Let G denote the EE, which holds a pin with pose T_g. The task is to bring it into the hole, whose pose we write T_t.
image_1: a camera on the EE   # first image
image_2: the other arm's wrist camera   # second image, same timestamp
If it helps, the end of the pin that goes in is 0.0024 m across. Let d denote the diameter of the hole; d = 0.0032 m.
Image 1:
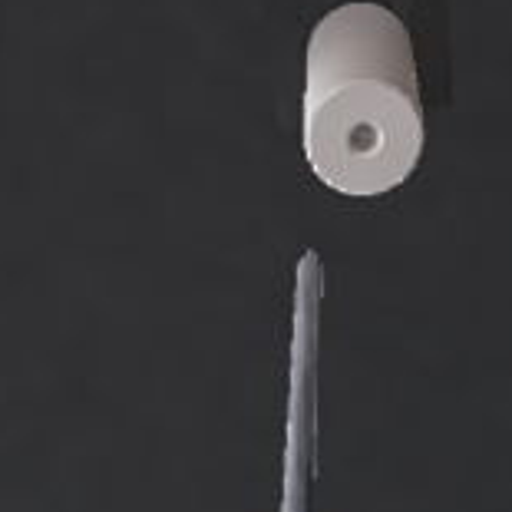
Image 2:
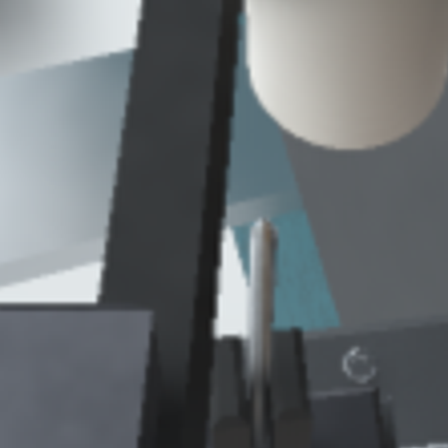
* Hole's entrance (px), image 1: [364, 139]
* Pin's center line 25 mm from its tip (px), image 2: [261, 312]
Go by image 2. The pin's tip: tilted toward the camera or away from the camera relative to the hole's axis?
Toward
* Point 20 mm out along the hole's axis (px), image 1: [369, 216]
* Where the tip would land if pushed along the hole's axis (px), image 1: [312, 144]
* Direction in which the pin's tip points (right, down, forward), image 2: [0.04, -0.55, -0.83]
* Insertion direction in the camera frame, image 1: [0.03, -0.66, 0.75]
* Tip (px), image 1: [310, 250]
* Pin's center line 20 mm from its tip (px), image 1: [305, 364]
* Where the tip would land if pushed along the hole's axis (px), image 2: [260, 62]
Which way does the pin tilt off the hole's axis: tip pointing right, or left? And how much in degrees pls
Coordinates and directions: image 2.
Right, 1.4°
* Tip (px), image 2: [264, 219]
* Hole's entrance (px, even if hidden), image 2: [348, 61]
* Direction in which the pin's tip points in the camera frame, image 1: [0.05, -0.70, 0.72]
